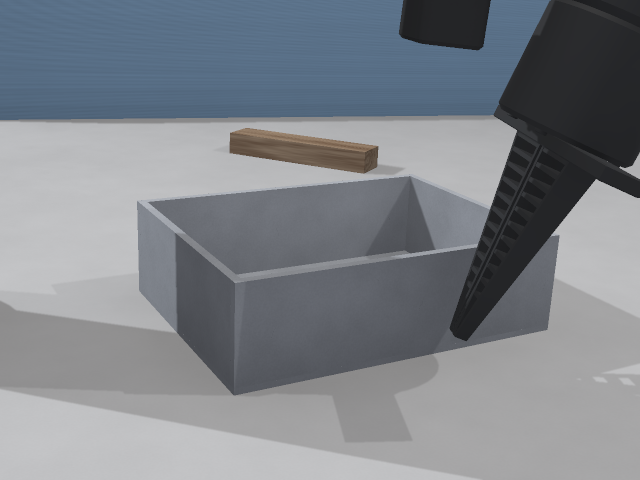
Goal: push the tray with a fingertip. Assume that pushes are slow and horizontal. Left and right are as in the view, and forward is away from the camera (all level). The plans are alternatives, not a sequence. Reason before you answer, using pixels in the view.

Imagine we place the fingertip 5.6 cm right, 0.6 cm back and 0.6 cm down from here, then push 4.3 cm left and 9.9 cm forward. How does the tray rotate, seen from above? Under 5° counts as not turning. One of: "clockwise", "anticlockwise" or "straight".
Center of mass: (338, 278)
Path: (590, 357) to (455, 272)
Looking along the push, its line passes 7.0 cm right of the center of mass.
Pushing on the right turns it counterclockwise.
Answer: anticlockwise

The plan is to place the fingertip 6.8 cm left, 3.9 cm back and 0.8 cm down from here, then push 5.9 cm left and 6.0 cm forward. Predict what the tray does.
Center of mass: (338, 278)
Path: (297, 387) to (169, 321)
Looking along the push, its line passes 8.3 cm left of the center of mass.
Pushing on the left turns it clockwise.
Answer: It slides, and turns clockwise by about 35° (seen from above).

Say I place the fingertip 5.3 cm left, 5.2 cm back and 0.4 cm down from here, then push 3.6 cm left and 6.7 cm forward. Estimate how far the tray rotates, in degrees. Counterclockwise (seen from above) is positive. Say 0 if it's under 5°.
Center of mass: (338, 278)
Path: (334, 395) to (251, 321)
Looking along the push, its line passes 5.7 cm left of the center of mass.
Pushing on the left turns it clockwise.
Answer: -20

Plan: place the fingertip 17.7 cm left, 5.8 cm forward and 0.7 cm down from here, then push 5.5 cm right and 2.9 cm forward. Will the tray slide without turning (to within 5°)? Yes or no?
Center of mass: (338, 278)
Path: (79, 286) to (199, 270)
Looking along the push, its line passes 5.6 cm left of the center of mass.
Pushing on the left turns it clockwise.
Answer: No

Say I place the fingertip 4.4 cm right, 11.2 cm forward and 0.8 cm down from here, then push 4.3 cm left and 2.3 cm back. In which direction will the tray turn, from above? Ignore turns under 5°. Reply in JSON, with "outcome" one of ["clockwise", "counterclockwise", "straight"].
Center of mass: (338, 278)
Path: (506, 266) to (433, 278)
The line of the push goes through the center of mass.
That leaves almost no lever to turn it.
Answer: {"outcome": "straight"}
